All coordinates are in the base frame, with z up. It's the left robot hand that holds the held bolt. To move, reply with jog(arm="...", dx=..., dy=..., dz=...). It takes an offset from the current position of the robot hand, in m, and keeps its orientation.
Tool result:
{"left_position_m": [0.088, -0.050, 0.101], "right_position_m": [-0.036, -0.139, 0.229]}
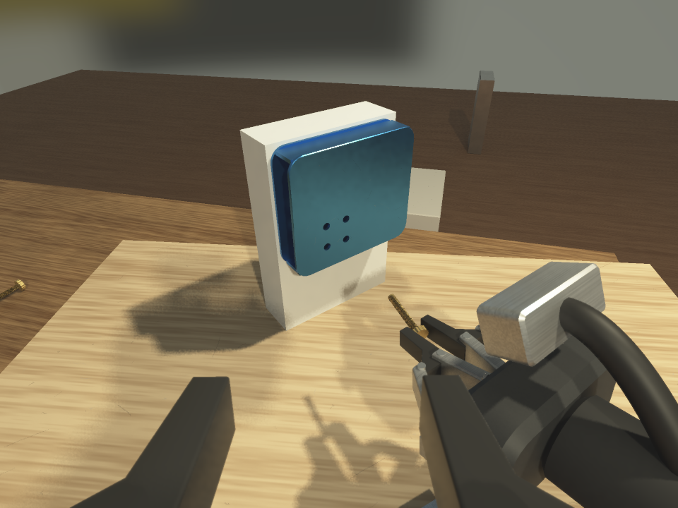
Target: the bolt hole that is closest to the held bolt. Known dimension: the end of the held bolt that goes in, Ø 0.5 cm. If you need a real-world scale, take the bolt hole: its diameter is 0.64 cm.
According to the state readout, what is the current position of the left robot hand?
[0.088, -0.050, 0.101]
